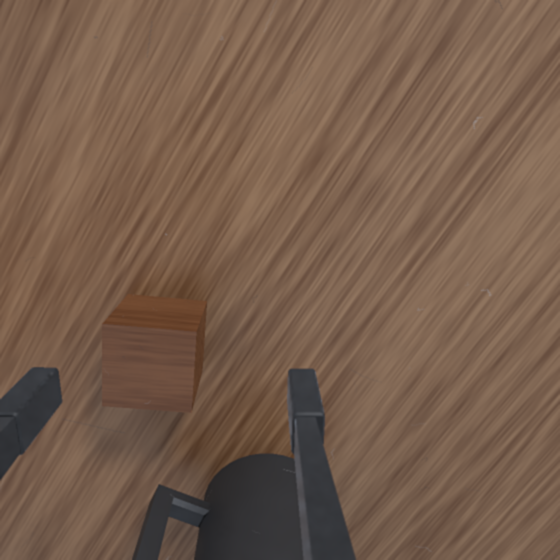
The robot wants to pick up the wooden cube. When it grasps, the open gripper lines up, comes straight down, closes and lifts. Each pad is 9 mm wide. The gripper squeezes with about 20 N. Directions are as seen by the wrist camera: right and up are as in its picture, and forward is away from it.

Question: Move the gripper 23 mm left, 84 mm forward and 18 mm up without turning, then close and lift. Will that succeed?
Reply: Yes

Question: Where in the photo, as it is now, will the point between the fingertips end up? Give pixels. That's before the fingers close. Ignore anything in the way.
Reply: (165, 307)

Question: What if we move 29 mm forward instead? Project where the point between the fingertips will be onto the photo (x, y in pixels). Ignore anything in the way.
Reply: (193, 367)

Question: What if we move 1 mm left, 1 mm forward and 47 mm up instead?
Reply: (174, 227)
